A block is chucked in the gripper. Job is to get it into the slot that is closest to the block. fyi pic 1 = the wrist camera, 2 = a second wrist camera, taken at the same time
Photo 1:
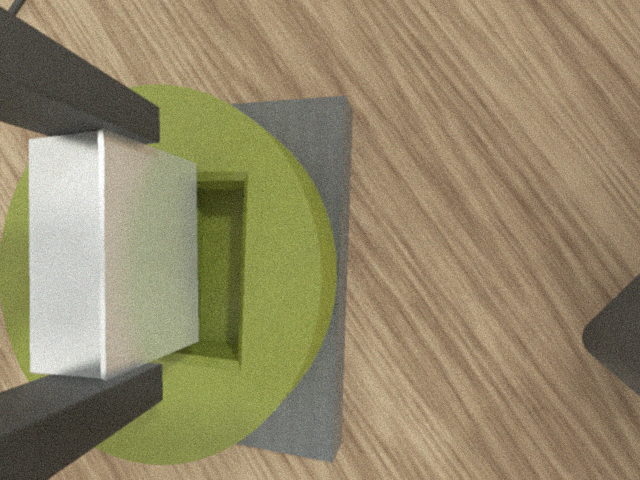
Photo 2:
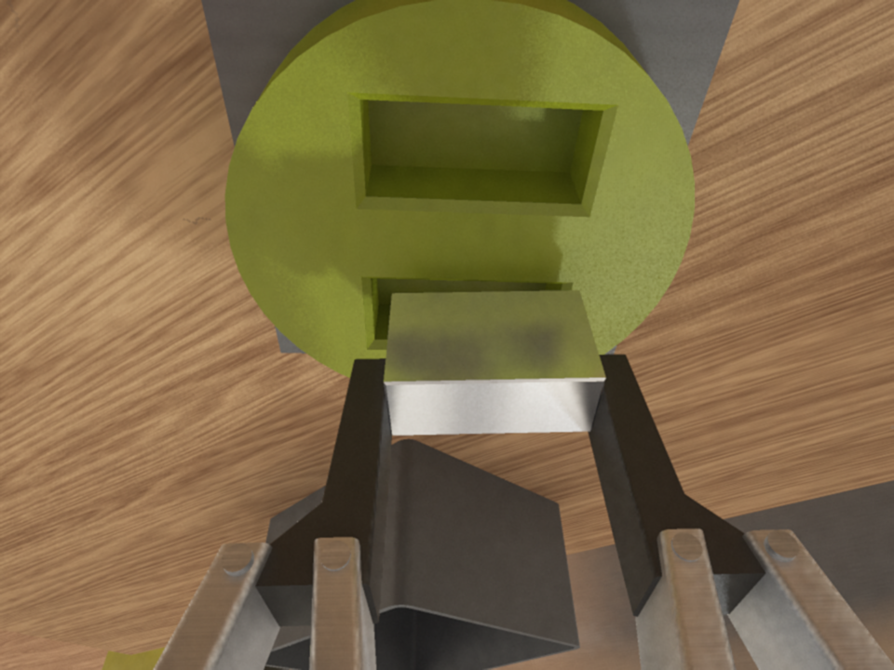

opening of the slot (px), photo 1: (201, 268)
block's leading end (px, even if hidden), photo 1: (169, 252)
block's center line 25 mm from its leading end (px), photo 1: (81, 254)
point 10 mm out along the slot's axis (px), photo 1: (178, 271)
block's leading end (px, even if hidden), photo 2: (484, 317)
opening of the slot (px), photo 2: (465, 317)
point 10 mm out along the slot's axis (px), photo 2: (466, 344)
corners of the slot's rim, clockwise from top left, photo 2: (370, 283), (563, 288), (549, 348), (373, 344)
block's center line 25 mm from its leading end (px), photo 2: (492, 395)
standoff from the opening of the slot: 6.2 mm
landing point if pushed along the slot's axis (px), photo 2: (483, 301)
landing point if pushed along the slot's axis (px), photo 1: (183, 252)
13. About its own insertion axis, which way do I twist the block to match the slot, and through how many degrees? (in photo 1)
Clockwise, through 3 degrees.
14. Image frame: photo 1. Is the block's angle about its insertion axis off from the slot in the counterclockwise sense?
Yes.
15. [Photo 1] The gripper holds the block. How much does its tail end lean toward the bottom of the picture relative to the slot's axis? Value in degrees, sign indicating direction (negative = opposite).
0
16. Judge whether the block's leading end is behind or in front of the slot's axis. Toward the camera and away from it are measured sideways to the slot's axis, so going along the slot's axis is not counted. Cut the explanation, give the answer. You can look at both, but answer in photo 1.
behind
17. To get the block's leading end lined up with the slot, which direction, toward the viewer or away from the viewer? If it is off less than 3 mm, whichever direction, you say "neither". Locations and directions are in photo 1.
toward
